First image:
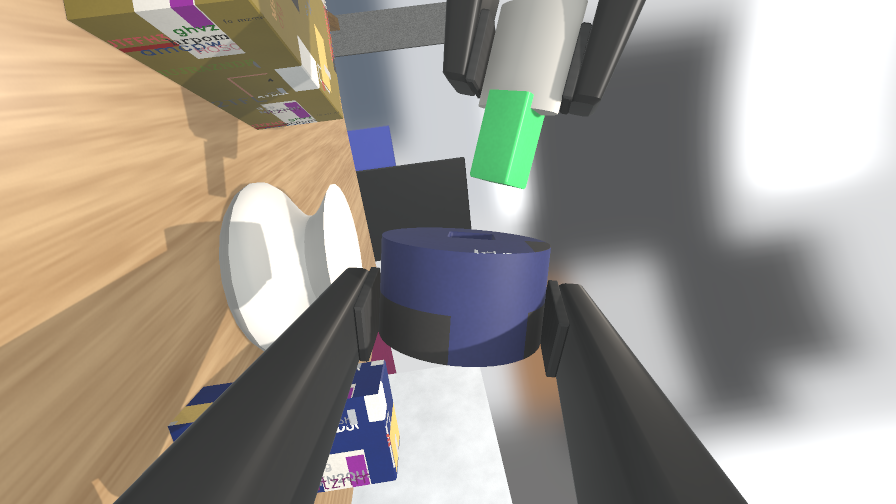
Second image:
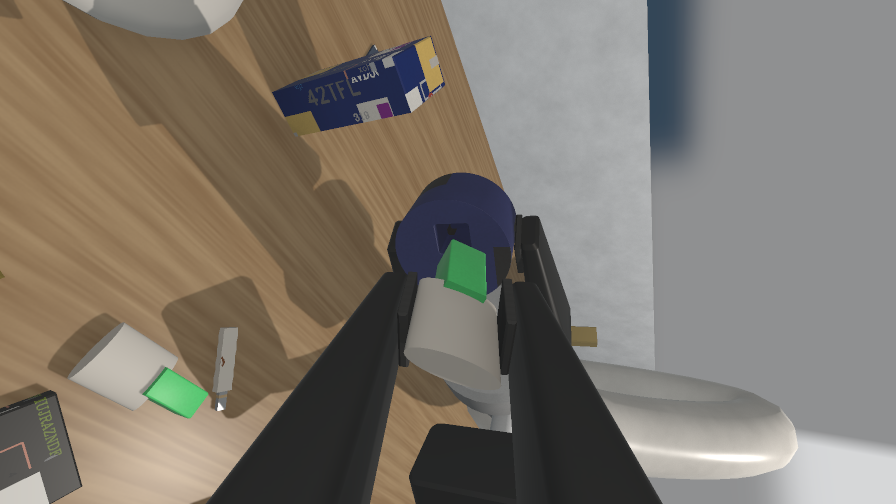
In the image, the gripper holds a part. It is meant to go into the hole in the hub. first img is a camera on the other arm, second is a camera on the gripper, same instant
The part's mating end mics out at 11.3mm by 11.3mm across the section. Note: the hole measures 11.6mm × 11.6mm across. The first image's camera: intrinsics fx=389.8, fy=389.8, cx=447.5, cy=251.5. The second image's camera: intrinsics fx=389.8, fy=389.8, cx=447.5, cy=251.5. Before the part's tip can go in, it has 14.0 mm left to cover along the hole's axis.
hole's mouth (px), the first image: x=471, y=235
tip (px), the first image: x=497, y=183
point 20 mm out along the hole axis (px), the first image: x=477, y=157
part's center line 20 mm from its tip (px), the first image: x=517, y=103
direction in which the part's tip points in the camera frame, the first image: [-0.22, 0.96, 0.17]
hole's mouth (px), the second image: x=453, y=239
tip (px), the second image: x=461, y=259
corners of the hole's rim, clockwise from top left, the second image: x=433, y=224, x=467, y=223, x=471, y=253, x=439, y=253
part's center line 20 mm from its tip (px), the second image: x=458, y=300
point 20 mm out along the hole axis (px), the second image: x=438, y=273
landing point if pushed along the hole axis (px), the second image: x=469, y=236
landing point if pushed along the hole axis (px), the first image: x=493, y=236
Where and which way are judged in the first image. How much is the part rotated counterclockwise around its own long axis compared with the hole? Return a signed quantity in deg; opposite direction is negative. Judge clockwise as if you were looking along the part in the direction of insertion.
-34
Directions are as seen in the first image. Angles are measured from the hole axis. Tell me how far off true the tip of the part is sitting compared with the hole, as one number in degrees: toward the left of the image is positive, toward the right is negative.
9°
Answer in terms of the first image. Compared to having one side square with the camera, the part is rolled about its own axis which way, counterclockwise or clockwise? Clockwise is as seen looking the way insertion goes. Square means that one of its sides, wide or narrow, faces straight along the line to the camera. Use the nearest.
clockwise
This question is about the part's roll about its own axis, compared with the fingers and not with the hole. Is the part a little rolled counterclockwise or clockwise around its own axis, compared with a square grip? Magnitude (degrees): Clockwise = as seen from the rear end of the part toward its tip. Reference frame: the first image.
23 deg clockwise
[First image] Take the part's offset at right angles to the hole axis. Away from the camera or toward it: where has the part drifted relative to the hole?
Away from it
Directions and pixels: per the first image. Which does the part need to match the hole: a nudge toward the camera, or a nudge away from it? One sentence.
It needs a nudge toward the camera.
